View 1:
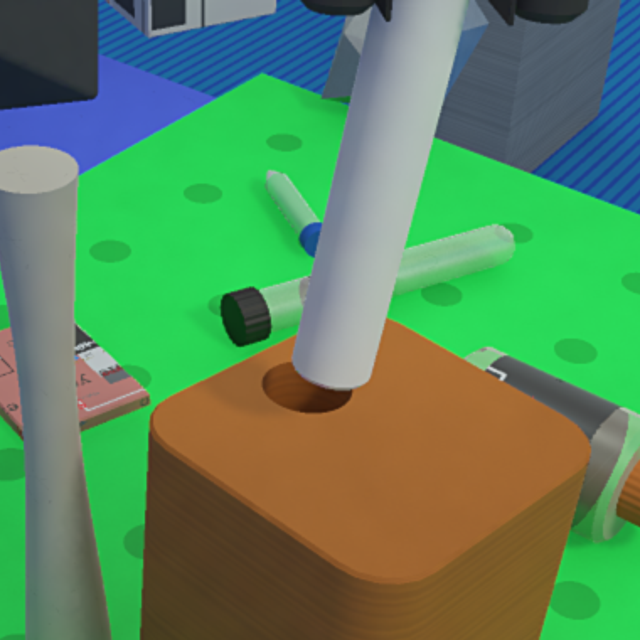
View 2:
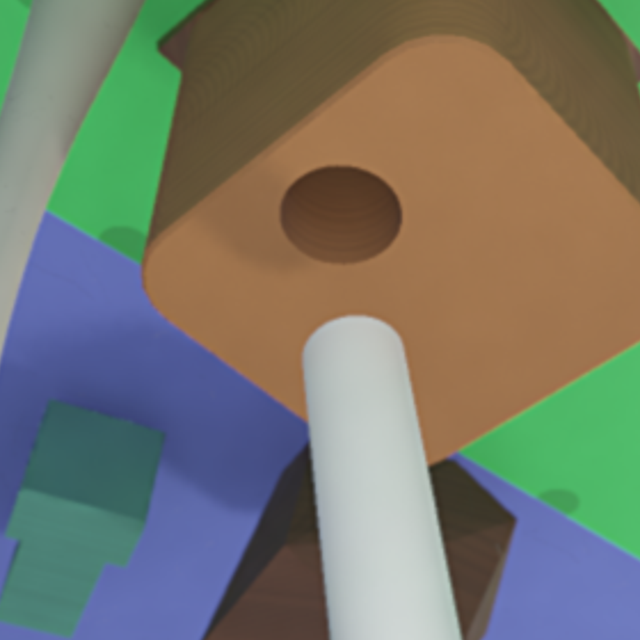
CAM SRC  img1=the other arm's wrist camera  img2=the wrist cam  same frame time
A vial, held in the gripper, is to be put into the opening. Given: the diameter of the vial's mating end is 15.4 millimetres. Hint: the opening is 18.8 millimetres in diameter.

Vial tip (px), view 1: [330, 370]
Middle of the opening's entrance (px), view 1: [307, 386]
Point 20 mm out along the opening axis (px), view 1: [317, 303]
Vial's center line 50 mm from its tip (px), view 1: [390, 123]
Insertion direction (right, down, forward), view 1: [-0.12, 0.79, 0.61]
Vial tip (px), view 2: [352, 352]
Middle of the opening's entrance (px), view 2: [341, 216]
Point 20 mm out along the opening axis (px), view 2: [338, 301]
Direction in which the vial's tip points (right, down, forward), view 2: [-0.14, -0.65, 0.75]
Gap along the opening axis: 14.3 mm
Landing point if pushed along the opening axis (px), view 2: [353, 292]
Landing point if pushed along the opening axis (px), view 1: [322, 430]

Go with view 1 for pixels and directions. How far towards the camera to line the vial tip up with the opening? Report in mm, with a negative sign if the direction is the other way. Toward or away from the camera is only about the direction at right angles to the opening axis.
-14.6

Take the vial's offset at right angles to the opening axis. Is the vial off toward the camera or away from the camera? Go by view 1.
toward the camera

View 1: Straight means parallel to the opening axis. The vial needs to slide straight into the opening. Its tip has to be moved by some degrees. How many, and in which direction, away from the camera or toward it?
5 degrees, away from the camera.

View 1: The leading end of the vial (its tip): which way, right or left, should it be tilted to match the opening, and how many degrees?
Right, 5°

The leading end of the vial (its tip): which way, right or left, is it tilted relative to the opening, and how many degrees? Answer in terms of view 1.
Left, 5°

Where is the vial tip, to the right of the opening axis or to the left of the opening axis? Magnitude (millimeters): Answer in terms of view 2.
Right, 2.3 mm

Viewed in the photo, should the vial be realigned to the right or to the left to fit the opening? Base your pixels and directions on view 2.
Left
